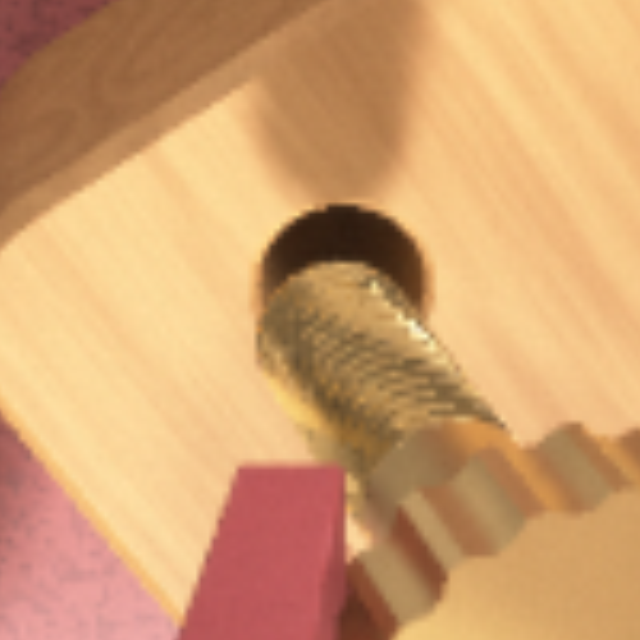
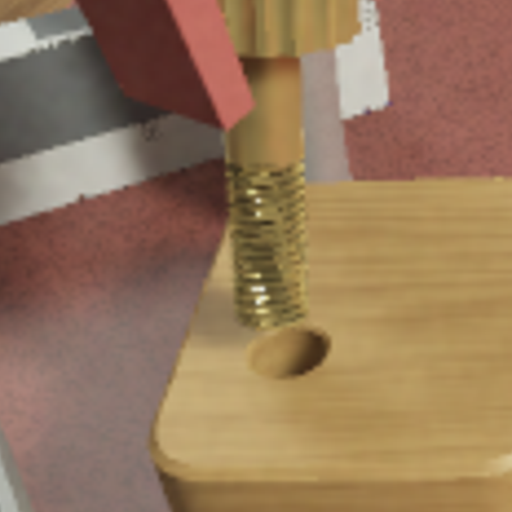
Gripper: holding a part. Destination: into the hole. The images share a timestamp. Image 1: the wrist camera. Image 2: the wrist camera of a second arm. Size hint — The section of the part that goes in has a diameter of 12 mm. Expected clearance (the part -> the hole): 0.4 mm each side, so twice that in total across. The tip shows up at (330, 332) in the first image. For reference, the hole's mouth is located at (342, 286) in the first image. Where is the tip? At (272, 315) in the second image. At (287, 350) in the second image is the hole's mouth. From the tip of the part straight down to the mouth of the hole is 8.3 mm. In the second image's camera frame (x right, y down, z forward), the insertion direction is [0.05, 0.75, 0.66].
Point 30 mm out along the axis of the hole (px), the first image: (371, 473)
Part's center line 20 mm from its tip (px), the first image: (414, 451)
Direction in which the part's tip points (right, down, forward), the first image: [-0.35, -0.28, 0.89]
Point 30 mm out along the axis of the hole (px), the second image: (251, 197)
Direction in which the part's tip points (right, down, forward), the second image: [-0.06, 0.86, 0.50]
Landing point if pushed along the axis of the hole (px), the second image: (281, 354)
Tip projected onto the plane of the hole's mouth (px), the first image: (324, 286)
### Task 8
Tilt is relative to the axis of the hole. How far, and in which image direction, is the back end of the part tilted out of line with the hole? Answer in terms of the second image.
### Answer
9° to the right
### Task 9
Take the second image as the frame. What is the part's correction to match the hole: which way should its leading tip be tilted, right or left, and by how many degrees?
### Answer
Right, 9 degrees
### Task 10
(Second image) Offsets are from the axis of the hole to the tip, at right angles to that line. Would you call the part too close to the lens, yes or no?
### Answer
Yes
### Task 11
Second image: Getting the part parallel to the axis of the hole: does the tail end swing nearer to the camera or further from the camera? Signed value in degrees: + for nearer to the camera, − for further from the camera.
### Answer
9
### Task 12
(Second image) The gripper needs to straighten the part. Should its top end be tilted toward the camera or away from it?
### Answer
toward
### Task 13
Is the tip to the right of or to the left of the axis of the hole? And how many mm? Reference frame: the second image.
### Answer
1.1 mm left
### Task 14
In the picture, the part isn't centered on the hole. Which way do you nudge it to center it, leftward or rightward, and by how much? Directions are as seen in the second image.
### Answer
Rightward, 1.1 mm
